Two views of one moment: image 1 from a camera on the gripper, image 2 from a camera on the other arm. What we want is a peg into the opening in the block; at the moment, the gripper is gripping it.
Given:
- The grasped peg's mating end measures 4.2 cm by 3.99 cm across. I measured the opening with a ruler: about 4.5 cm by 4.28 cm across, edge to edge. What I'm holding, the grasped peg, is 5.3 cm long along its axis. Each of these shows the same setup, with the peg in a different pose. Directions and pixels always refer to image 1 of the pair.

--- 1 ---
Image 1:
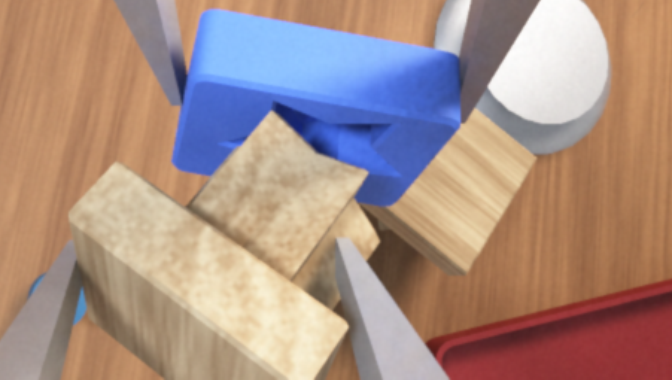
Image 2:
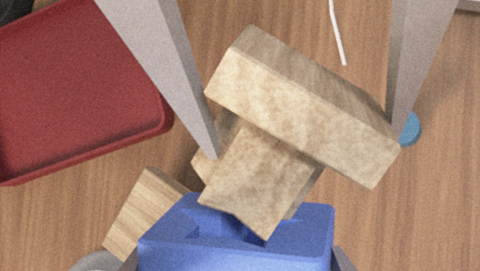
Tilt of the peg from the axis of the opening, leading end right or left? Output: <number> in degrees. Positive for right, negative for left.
+29
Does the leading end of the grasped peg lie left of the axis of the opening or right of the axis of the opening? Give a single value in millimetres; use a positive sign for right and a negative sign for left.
-1
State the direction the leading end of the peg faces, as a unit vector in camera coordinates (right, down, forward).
[0.60, -0.62, 0.50]

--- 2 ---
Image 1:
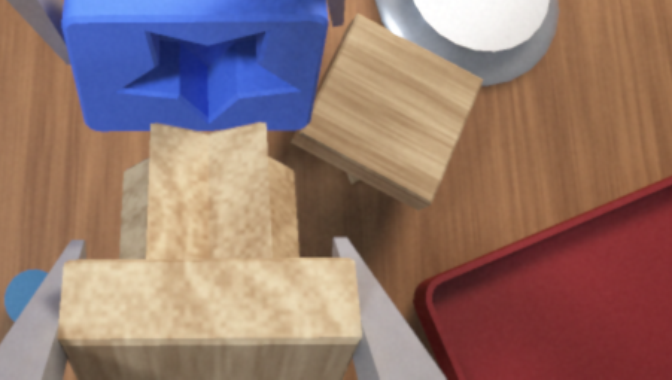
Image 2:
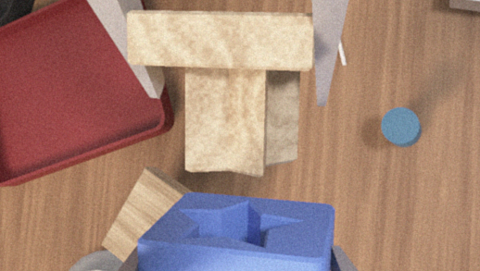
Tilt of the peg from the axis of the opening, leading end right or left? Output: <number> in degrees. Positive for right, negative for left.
0
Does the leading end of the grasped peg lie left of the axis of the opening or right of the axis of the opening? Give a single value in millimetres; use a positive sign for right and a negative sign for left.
0
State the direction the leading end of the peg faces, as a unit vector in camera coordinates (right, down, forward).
[-0.01, -0.83, 0.56]

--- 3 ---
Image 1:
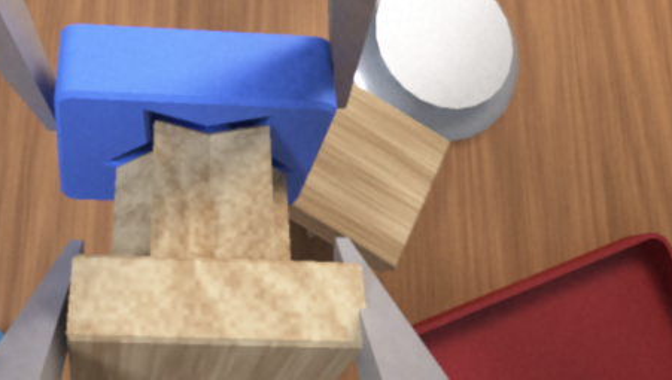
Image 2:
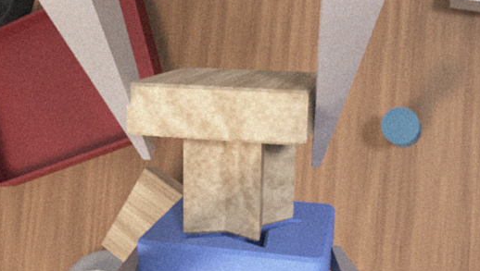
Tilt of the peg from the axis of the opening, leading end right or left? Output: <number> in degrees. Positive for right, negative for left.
0
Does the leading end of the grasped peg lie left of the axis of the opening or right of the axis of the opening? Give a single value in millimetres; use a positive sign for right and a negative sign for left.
+1
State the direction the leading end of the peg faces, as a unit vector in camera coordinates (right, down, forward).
[0.00, -0.82, 0.57]
